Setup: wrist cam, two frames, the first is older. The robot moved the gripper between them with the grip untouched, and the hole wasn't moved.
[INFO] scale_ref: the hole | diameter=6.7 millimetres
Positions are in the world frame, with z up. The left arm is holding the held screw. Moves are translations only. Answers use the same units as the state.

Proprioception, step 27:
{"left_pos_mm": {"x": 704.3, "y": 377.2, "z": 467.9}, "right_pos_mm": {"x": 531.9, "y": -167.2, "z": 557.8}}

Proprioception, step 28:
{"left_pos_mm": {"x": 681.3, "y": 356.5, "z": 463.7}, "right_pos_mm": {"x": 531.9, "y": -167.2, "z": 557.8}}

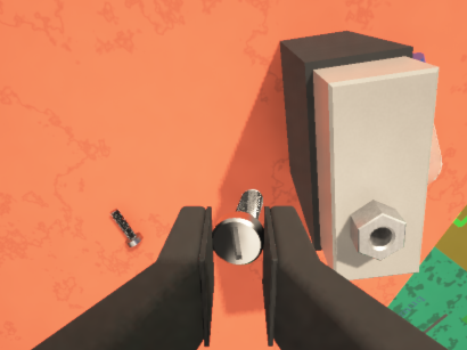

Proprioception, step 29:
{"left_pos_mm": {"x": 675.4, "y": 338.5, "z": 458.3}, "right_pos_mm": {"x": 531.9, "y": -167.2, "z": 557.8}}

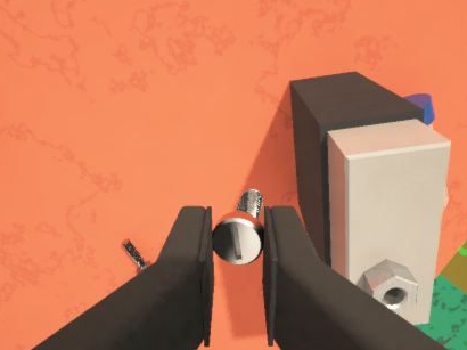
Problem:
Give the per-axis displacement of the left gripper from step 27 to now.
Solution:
{"x": -28.9, "y": -38.7, "z": -9.6}
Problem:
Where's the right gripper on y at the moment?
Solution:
-167.2 mm
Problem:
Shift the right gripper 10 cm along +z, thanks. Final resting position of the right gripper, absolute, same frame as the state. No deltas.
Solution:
{"x": 531.9, "y": -167.2, "z": 657.8}
